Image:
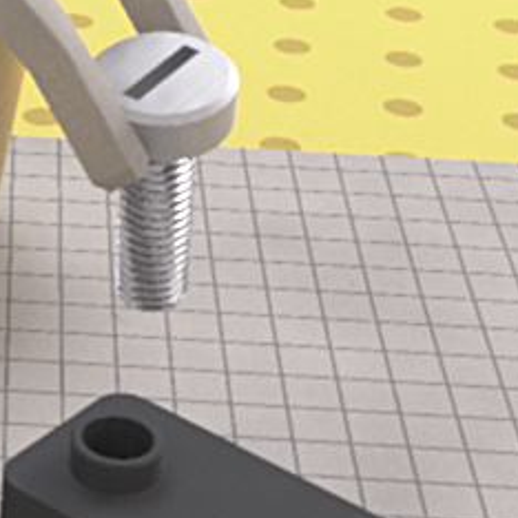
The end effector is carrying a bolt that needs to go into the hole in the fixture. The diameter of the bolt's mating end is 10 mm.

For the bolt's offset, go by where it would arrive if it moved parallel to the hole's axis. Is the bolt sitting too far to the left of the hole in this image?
No

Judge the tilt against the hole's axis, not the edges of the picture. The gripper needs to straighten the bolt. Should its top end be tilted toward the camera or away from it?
away

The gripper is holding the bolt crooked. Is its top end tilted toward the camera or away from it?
toward

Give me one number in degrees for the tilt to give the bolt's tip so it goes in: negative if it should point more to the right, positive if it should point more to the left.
+3°

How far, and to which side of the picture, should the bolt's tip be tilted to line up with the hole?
3° to the left

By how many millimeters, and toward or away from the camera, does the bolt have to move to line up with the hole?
1 mm away from the camera.

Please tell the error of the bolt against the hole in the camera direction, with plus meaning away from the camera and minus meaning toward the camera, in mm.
-1 mm
